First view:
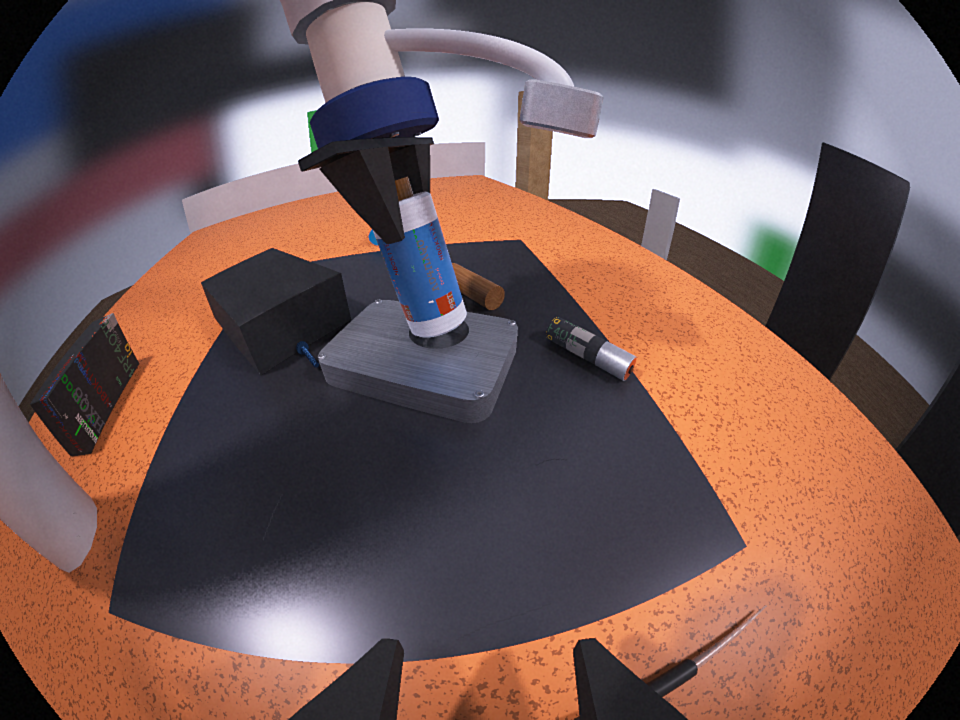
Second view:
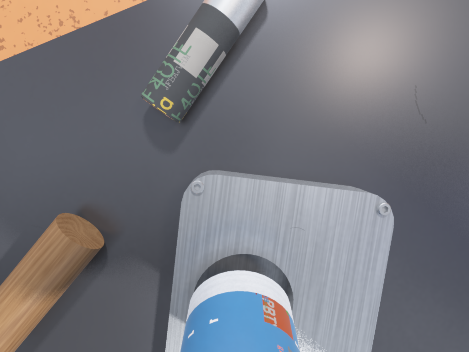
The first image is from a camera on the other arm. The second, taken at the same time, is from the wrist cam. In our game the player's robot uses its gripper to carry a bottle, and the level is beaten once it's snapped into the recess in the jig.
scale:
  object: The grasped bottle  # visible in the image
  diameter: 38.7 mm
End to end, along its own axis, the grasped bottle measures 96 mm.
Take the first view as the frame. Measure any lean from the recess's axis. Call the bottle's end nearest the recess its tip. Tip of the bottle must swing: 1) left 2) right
1
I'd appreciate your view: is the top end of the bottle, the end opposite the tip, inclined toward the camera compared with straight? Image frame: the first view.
No
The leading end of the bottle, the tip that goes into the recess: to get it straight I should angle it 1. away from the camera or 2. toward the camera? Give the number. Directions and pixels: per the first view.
1
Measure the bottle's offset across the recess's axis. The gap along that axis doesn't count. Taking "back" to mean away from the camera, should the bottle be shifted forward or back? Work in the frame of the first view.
forward
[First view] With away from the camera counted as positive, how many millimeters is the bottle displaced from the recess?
1.5 mm
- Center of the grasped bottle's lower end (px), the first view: (439,323)
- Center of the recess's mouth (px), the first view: (438,330)
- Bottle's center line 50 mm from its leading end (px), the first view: (415,253)
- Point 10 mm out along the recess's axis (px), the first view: (437,317)
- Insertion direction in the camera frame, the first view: [-0.01, 0.77, 0.63]
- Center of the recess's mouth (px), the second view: (243,302)
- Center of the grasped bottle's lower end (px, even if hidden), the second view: (239,308)
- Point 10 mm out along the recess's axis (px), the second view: (244,316)
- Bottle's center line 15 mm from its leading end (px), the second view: (239,341)
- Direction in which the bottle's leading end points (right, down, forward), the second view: [0.01, -0.37, 0.93]
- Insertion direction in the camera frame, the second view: [-0.03, -0.11, 0.99]
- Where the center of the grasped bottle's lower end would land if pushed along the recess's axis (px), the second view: (239,302)
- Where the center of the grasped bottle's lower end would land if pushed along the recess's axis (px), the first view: (439,329)
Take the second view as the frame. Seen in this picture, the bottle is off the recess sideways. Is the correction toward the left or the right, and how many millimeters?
Toward the right, 1.6 mm
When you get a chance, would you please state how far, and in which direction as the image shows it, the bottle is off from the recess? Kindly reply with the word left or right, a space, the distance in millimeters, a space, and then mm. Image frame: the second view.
left 1.6 mm
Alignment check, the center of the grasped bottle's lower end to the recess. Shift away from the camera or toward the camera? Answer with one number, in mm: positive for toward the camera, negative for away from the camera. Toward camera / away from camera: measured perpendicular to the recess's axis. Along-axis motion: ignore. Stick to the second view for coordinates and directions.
-0.3
